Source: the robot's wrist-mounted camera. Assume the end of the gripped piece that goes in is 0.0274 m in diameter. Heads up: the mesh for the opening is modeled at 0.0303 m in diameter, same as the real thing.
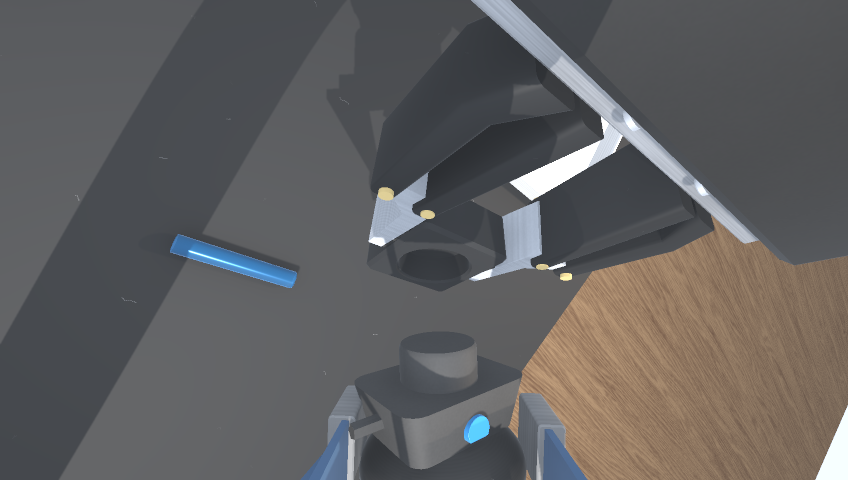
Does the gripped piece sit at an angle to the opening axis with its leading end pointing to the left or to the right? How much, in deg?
left, 3°

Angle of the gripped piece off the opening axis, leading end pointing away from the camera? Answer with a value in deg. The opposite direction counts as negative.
-32

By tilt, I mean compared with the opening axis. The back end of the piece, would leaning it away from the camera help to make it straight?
No

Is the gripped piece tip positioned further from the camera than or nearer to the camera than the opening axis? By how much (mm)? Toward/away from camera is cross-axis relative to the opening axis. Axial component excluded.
nearer, 8.9 mm

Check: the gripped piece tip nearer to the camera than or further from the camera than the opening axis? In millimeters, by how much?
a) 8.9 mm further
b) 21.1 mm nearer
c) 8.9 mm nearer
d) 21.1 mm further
c
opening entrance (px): (433, 267)
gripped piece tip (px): (437, 341)
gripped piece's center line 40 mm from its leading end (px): (441, 454)
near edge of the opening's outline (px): (433, 249)
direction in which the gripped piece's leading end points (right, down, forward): [-0.04, -1.00, -0.01]
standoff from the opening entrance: 33.5 mm
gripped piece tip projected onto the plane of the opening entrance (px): (439, 257)
